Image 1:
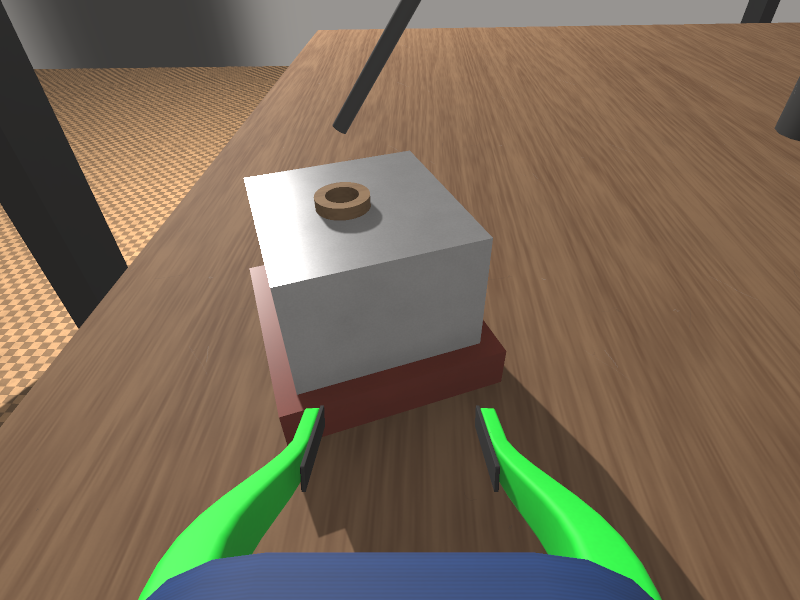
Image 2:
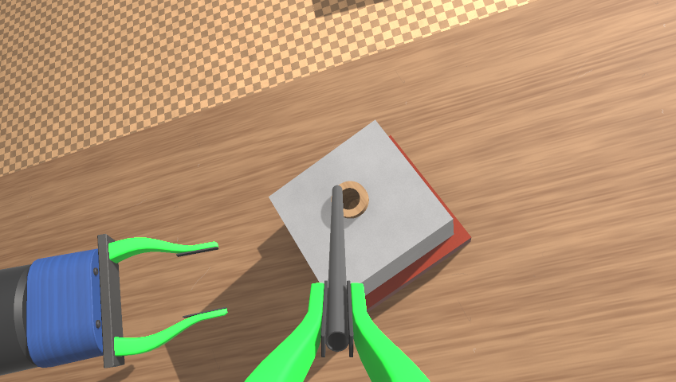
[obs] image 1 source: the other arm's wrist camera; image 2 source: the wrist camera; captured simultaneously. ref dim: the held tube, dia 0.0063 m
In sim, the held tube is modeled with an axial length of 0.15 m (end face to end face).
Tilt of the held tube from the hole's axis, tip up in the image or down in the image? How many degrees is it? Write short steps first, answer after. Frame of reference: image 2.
Tip at [337, 190]
50 mm back along its center line: [337, 217]
If it were straight, that would be at [311, 163]
The difference has a component of 50.3 px down in the image
At about 1.93 px/mm, that's 50.3 / 1.93 = 26.1 mm
Its rear end leans asin(26.1 / 50) = 31° that way, so its tip points up in the image
So: 31° up
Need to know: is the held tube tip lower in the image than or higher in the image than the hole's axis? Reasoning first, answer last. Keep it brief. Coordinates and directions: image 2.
Tip at [337, 190], hole at [349, 198]
Gap along the axis ≈ 29.3 mm
Pushed straight in, it lands at [348, 201]
Its miss has a component of 2.8 px down in the image
Scale that way ≈ 1.43 px/mm
Offset = 2.8 / 1.43 = 2.0 mm
So: lower
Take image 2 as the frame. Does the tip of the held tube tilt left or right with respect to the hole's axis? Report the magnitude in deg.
13° left
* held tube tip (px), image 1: [339, 129]
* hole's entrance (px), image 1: [342, 194]
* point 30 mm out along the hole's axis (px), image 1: [334, 127]
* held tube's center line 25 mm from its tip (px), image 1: [371, 72]
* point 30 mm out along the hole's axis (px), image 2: [337, 186]
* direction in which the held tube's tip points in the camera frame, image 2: [0.00, -0.26, 0.97]
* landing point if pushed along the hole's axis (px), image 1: [345, 195]
